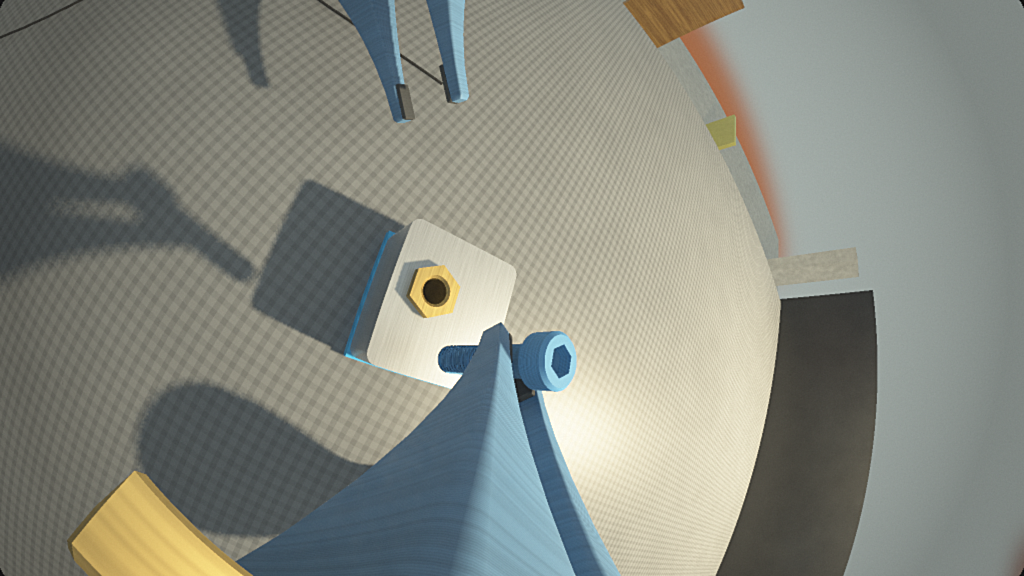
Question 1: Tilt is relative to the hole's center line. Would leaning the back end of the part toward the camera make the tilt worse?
No
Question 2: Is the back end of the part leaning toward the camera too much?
No
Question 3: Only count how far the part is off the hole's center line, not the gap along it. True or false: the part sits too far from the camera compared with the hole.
False
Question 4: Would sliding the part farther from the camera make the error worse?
No
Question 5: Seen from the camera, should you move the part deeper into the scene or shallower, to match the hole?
Deeper
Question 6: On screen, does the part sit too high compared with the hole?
No
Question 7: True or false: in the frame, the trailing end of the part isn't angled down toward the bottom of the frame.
True
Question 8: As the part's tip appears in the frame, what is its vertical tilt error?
Tip tilted down
